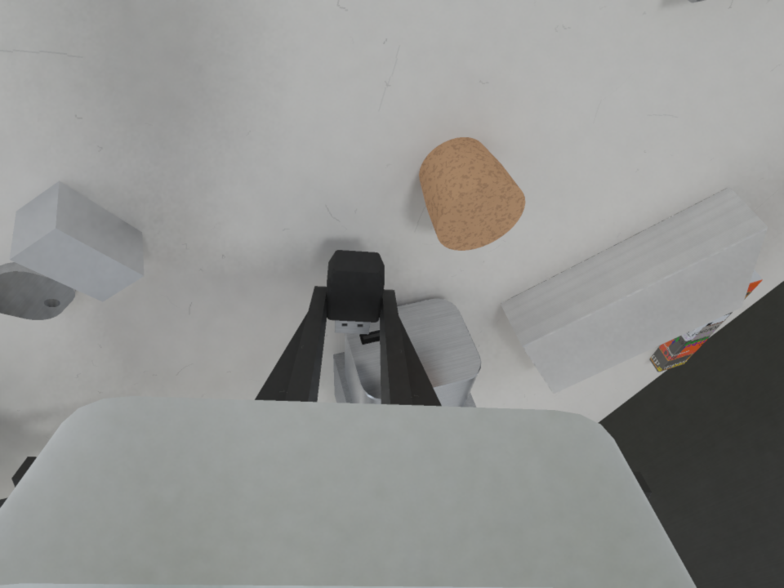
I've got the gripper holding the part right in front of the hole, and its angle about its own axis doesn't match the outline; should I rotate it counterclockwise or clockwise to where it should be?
Rotate it 17° counterclockwise.
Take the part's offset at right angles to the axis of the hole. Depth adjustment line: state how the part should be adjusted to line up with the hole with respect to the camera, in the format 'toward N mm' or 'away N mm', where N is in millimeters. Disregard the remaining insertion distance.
away 6.3 mm
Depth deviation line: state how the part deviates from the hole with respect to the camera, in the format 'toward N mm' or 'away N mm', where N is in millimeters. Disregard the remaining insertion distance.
toward 6.3 mm
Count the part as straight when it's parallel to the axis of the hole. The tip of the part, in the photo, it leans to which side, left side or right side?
left
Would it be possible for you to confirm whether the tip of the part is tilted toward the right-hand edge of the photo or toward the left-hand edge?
It is tilted toward the left-hand edge.
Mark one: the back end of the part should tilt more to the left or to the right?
left
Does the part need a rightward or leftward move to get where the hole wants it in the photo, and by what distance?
Rightward, 9.0 mm
